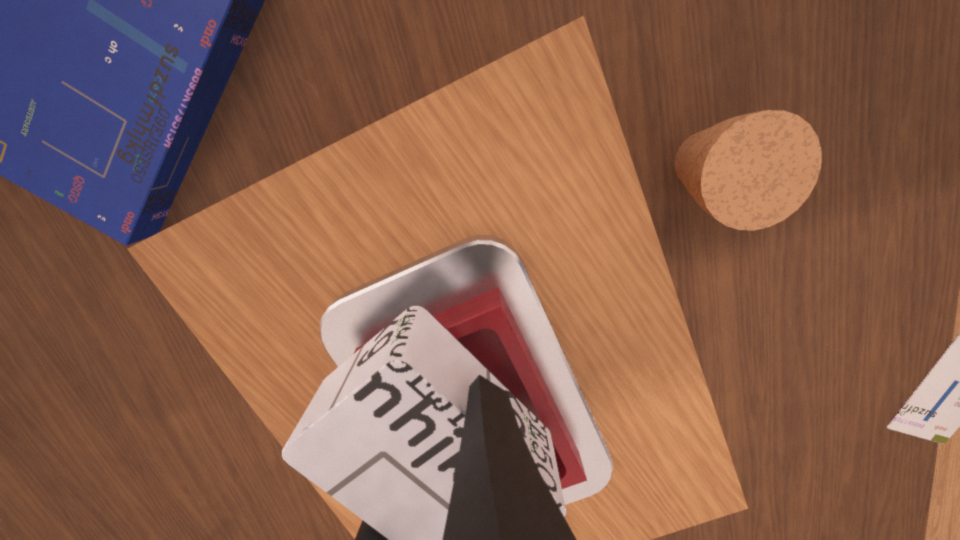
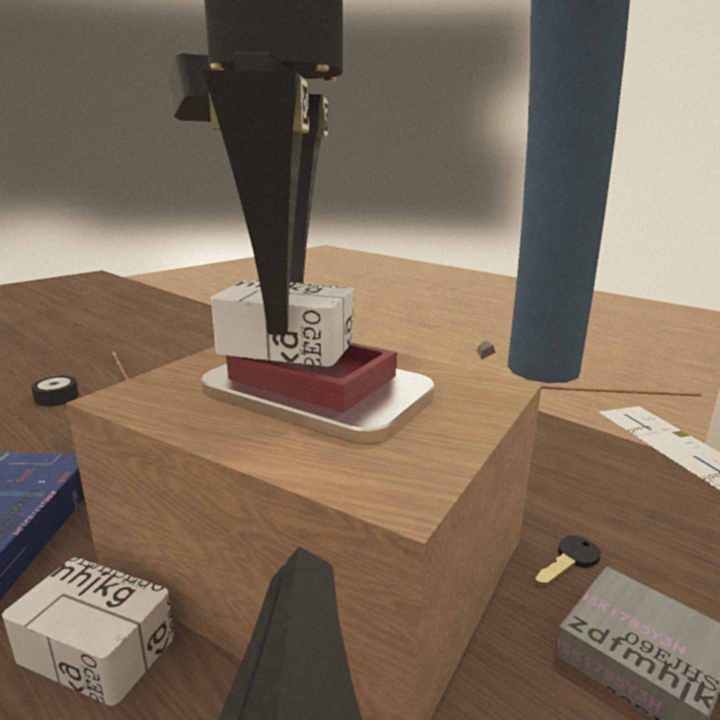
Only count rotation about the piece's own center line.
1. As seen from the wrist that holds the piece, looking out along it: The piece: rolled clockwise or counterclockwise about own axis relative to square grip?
clockwise
